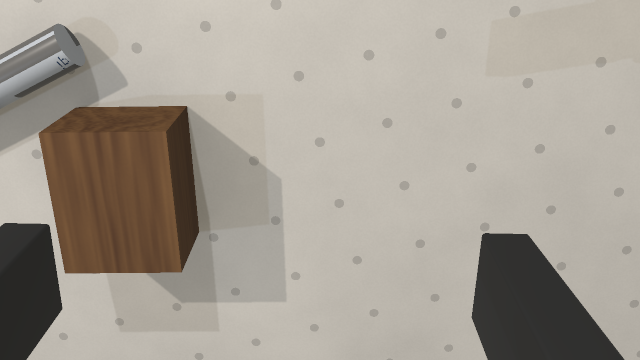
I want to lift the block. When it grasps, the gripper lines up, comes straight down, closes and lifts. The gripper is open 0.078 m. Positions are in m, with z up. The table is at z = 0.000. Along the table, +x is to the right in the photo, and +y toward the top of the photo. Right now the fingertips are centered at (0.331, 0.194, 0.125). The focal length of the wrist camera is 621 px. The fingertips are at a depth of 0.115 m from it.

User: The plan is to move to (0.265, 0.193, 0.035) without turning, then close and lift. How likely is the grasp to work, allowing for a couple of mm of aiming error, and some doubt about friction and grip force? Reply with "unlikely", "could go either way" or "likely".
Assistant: unlikely
